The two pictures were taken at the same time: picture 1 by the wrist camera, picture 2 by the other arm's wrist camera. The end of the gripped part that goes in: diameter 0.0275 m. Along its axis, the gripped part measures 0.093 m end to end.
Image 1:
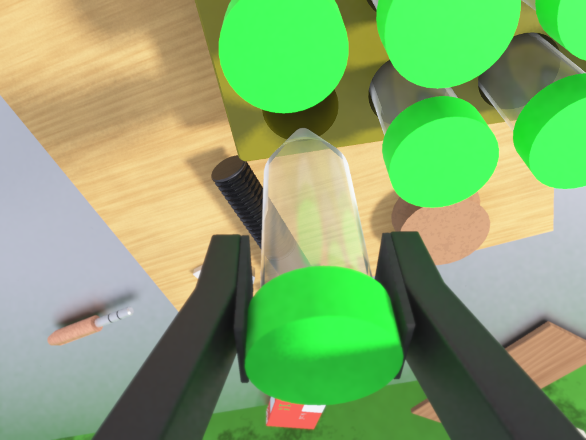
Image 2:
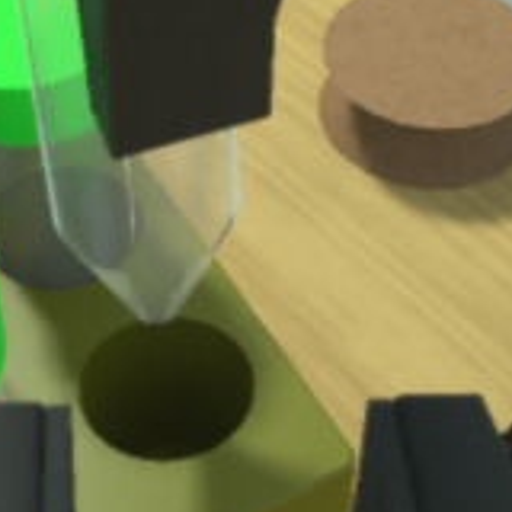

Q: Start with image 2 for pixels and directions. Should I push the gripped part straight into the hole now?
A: Yes. It's lined up and straight, so slide it straight in.
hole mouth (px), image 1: (300, 108)
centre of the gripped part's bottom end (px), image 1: (302, 136)
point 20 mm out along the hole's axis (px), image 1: (302, 133)
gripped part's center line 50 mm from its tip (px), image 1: (311, 229)
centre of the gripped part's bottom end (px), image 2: (156, 306)
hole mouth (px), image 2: (166, 386)
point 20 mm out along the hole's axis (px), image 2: (159, 315)
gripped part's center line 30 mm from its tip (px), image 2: (143, 177)
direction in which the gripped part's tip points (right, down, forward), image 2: [0.07, 0.59, 0.80]
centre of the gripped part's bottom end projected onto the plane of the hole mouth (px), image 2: (164, 387)
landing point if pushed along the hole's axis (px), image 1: (300, 107)
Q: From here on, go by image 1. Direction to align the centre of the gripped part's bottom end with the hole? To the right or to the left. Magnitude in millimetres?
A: 0.0 mm
